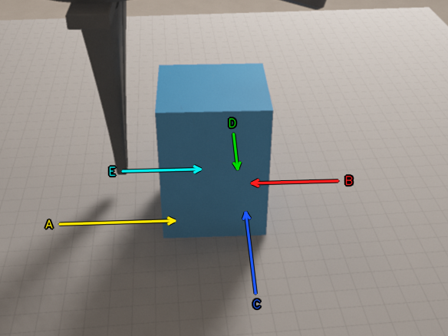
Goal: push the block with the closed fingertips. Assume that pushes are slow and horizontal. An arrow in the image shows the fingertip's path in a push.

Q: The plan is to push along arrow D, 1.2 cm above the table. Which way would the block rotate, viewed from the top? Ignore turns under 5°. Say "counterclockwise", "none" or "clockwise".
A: clockwise
